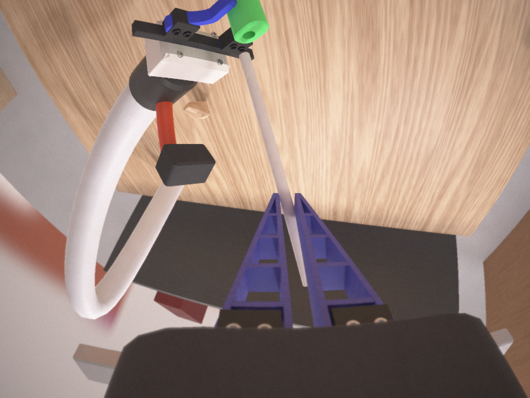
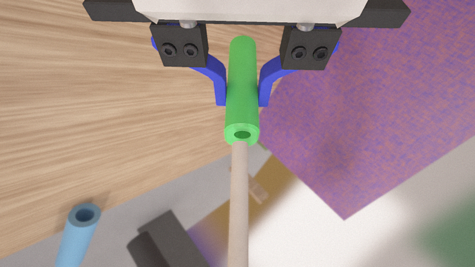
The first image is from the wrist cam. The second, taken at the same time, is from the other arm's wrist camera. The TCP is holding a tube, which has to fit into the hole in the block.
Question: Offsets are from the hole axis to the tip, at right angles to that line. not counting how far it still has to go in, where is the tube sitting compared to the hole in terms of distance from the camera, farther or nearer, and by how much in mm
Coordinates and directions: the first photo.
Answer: farther, 6 mm
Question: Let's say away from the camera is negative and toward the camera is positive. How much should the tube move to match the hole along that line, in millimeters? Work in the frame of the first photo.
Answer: +6 mm
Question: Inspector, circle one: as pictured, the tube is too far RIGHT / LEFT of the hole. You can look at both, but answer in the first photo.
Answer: Left
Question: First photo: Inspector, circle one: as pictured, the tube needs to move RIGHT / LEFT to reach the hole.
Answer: Right
